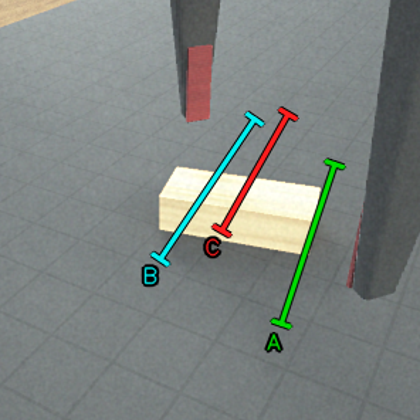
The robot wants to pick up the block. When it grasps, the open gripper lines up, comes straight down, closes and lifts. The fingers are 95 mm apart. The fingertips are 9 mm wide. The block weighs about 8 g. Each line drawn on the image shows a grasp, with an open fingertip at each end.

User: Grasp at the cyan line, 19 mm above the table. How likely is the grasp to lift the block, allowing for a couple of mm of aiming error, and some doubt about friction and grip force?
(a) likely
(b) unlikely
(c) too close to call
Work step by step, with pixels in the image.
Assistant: Open fingertips: [160, 259] and [254, 119]
Way in: clear.
Between the pads: nothing. They close 6 mm short of it.
Answer: b
